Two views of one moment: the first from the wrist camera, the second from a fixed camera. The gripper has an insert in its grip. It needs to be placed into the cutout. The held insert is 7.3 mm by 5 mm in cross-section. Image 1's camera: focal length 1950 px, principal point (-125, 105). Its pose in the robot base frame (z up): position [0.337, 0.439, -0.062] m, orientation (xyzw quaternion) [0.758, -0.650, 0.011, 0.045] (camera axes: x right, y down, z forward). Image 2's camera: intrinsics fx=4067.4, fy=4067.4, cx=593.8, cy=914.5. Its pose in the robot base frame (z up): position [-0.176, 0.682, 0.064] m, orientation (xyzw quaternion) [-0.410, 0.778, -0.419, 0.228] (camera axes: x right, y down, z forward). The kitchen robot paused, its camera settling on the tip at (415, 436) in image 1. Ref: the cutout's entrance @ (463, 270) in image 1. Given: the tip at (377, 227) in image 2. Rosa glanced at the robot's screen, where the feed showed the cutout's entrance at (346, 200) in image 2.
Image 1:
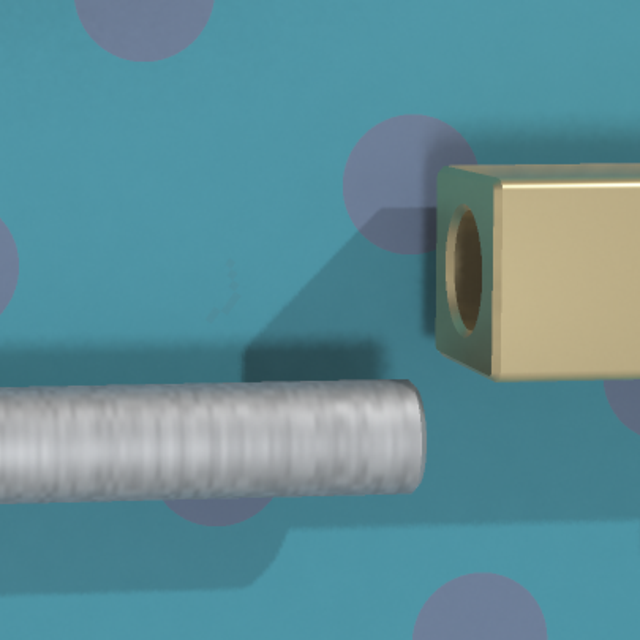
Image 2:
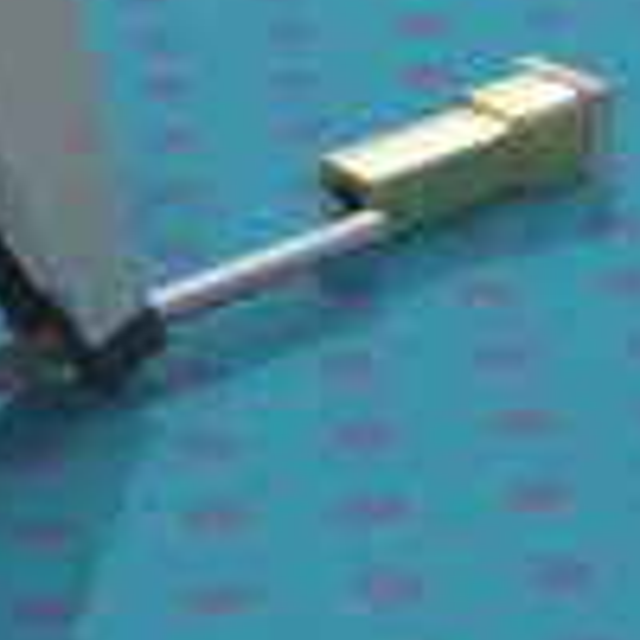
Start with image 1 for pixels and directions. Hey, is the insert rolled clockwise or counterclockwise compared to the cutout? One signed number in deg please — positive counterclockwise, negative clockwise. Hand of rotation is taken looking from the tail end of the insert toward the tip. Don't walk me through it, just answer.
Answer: 2

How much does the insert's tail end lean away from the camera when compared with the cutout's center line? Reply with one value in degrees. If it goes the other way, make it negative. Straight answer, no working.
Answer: 0

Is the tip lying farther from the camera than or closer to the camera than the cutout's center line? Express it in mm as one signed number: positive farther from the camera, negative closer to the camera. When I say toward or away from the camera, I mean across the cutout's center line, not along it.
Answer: 2.2

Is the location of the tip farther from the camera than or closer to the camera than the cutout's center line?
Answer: farther

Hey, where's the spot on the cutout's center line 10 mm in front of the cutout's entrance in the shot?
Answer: (308, 273)

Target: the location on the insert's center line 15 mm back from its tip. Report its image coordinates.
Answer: (183, 441)

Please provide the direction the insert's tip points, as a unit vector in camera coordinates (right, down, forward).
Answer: [1.00, -0.01, 0.07]

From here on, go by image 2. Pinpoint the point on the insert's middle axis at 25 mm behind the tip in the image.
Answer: (248, 275)

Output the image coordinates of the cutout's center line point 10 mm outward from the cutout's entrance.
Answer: (295, 219)

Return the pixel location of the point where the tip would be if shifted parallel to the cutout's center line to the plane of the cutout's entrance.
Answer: (391, 221)

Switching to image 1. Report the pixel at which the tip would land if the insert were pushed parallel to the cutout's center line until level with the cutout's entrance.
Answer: (460, 435)

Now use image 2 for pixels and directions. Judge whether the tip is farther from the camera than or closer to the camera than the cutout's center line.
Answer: closer

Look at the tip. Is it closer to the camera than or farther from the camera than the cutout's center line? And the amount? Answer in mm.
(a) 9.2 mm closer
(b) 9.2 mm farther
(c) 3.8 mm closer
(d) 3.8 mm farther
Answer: a
